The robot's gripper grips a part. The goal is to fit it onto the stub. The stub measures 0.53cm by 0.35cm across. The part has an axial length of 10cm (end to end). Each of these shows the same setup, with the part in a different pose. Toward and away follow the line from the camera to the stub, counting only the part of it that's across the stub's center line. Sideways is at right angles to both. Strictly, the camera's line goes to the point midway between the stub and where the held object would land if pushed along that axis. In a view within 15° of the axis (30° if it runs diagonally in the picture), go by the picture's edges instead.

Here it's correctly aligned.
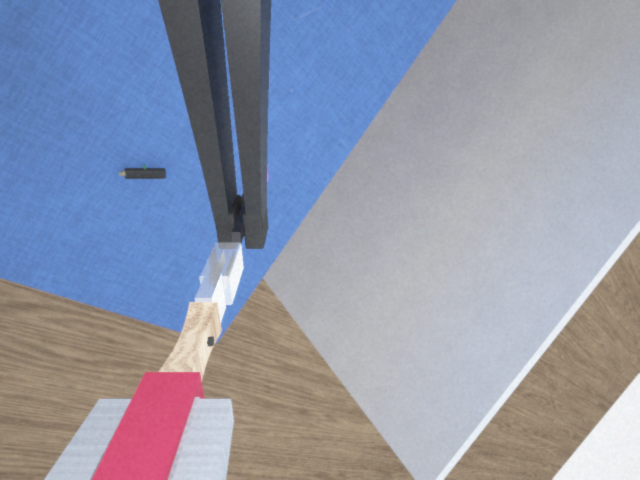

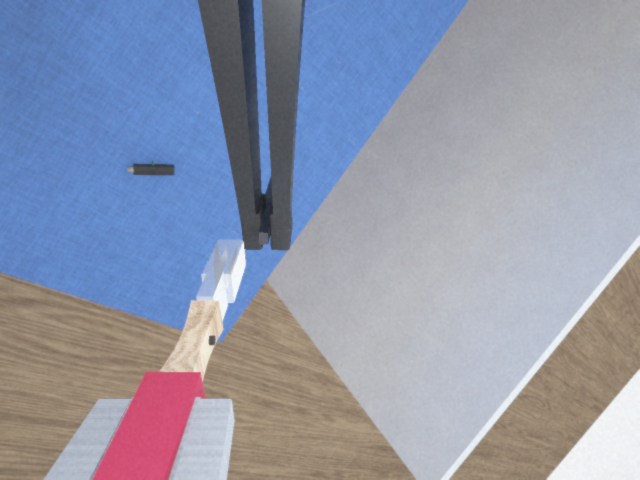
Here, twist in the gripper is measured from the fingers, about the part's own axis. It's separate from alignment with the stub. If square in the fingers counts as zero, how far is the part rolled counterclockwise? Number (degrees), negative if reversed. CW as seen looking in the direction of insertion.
0

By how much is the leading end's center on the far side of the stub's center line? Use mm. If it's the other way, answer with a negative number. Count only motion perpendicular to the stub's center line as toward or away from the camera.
4.3

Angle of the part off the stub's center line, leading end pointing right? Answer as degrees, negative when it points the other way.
0

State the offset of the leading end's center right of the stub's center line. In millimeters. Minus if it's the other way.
-9.9

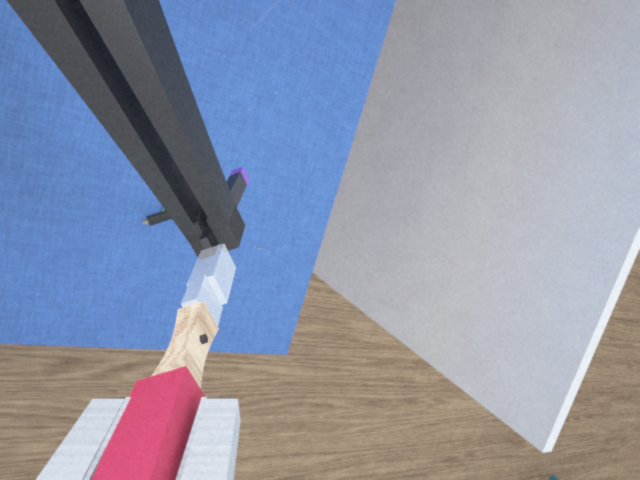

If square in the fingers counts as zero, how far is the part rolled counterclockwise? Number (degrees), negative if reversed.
18

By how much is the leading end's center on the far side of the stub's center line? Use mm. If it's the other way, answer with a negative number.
-4.9

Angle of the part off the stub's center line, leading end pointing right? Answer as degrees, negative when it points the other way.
-2

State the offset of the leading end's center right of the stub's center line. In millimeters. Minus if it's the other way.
7.0

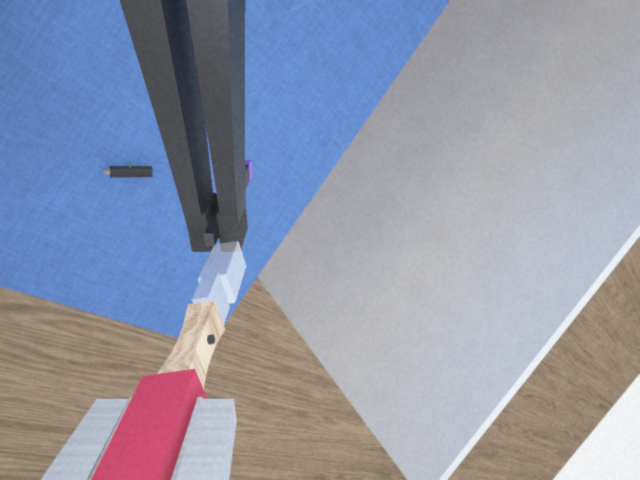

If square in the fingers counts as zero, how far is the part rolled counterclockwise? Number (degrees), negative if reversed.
10

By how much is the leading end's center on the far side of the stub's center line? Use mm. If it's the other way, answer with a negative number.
2.4

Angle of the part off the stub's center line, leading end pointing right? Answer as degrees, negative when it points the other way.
0

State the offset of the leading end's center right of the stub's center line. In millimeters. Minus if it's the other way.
9.4
